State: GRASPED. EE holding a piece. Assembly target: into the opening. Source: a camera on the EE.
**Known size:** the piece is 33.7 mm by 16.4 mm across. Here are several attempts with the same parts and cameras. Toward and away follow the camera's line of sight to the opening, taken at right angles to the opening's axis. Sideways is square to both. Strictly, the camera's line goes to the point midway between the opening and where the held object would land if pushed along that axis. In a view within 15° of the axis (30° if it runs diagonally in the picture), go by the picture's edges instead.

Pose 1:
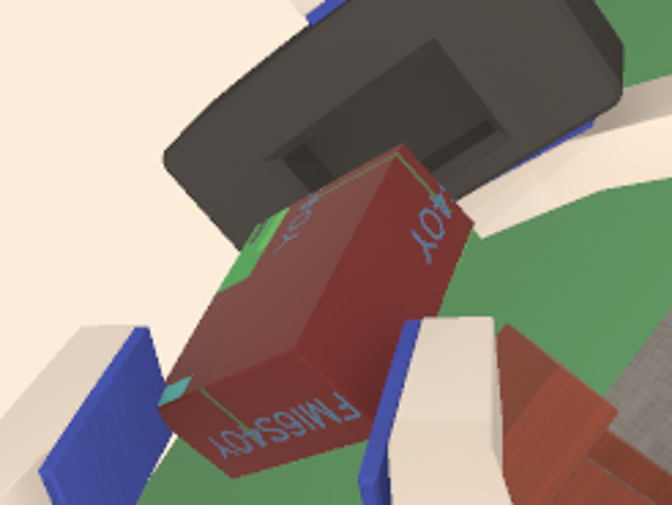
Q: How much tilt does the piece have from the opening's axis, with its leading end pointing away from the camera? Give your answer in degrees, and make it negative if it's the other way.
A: -15
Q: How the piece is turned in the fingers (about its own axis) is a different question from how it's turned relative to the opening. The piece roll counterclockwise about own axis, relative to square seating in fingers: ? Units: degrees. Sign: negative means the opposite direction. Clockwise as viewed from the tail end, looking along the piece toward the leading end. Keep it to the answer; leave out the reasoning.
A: 34
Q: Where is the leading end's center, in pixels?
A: [360, 222]
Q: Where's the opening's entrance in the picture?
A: [382, 149]

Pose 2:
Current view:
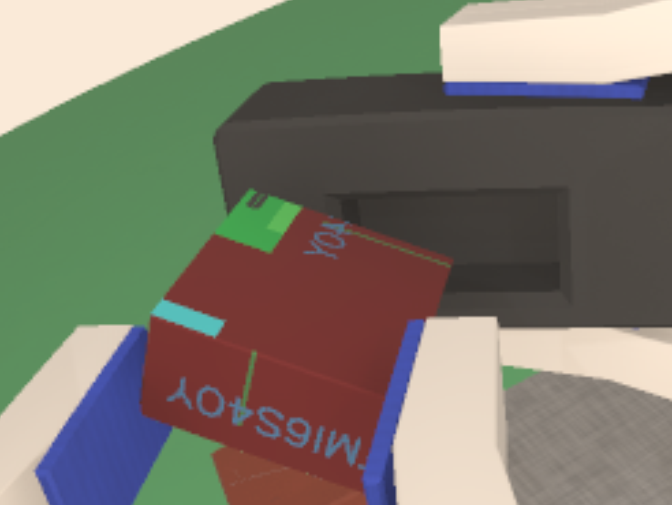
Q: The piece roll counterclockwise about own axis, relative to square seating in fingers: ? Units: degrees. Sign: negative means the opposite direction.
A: -22
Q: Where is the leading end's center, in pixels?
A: [338, 266]
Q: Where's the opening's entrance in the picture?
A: [449, 251]

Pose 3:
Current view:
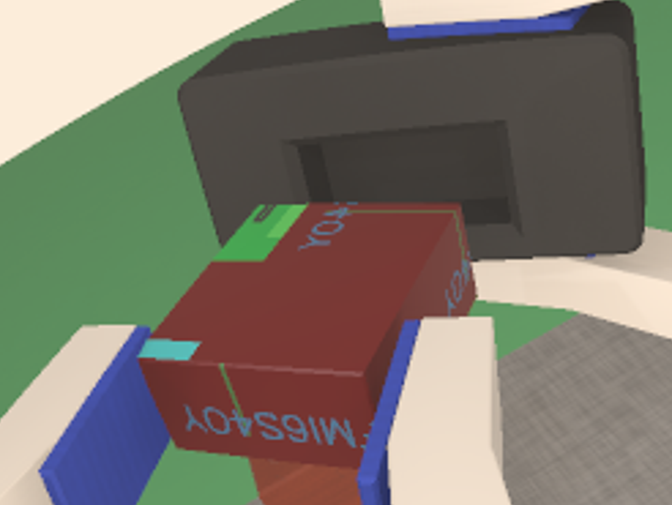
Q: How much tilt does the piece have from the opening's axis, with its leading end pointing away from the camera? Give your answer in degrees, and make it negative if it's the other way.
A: -7
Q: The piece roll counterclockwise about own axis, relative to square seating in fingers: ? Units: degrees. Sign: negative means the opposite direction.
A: 4
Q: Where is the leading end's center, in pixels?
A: [367, 248]
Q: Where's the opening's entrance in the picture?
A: [400, 189]

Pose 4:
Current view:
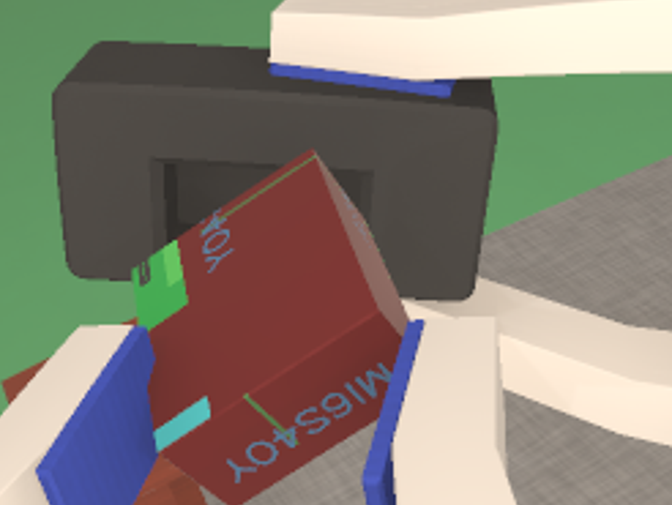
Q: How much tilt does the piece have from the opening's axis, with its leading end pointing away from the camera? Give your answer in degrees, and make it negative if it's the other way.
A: -1
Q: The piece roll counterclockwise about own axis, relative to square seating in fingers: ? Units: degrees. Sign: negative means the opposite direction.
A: 19
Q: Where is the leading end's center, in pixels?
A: [248, 242]
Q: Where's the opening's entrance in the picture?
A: [259, 219]

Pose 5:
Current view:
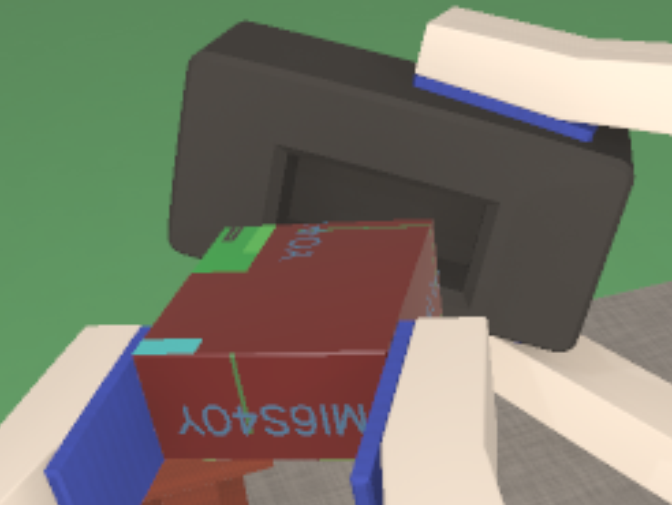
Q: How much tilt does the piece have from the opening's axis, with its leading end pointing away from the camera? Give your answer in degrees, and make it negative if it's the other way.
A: 1
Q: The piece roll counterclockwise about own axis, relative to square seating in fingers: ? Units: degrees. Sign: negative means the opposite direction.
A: 0
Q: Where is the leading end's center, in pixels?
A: [333, 269]
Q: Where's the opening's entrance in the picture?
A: [373, 228]

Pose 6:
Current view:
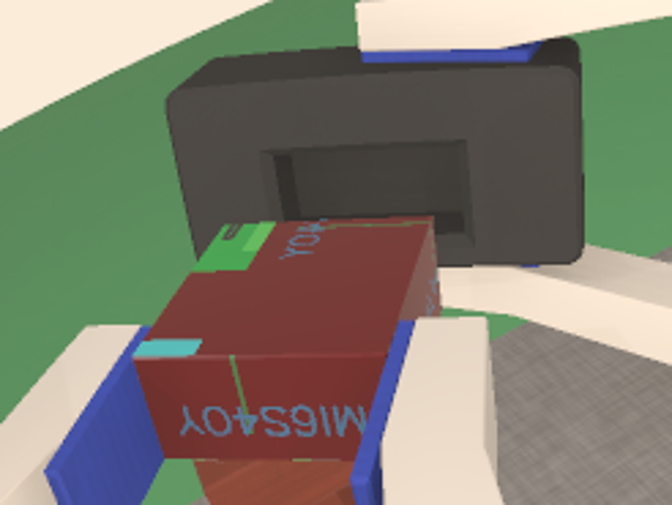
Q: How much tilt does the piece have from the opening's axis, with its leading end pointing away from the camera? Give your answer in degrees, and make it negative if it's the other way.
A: 0
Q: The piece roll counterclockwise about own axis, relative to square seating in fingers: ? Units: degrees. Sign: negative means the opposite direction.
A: 0
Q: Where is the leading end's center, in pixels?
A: [333, 266]
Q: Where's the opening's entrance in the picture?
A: [366, 198]

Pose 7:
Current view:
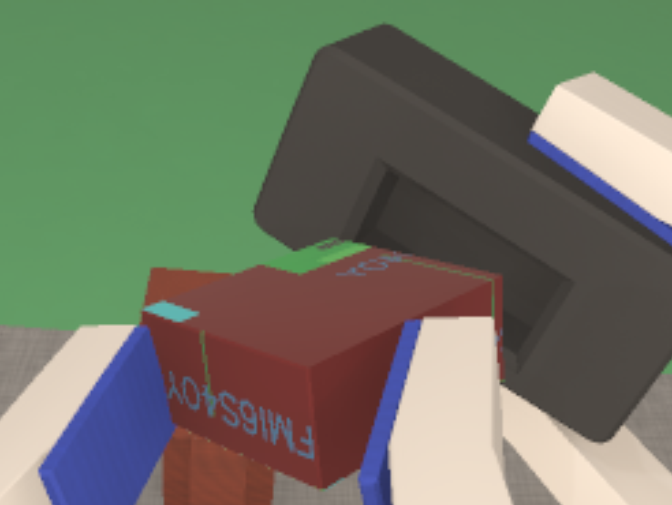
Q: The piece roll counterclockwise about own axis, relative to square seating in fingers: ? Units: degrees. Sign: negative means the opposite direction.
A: -3
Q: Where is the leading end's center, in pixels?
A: [415, 305]
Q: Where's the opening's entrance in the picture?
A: [447, 268]

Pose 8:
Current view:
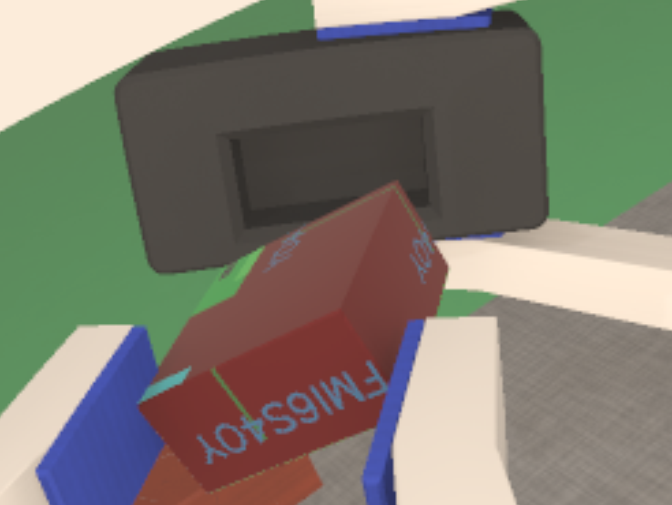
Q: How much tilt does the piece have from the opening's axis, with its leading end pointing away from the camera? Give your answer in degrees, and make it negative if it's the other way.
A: -6
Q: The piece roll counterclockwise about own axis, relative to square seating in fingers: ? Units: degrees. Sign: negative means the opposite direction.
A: 24
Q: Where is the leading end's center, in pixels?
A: [333, 266]
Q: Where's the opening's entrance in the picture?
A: [330, 176]
